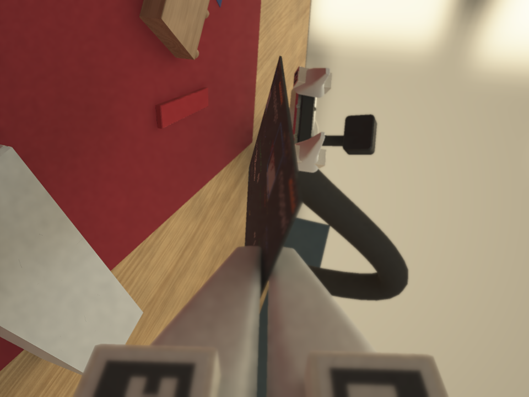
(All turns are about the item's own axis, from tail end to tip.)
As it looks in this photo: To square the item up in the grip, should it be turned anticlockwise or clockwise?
anticlockwise
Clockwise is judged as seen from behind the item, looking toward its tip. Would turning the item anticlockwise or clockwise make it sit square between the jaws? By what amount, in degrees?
anticlockwise, 14°
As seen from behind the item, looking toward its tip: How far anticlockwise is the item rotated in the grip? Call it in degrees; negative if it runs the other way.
-14
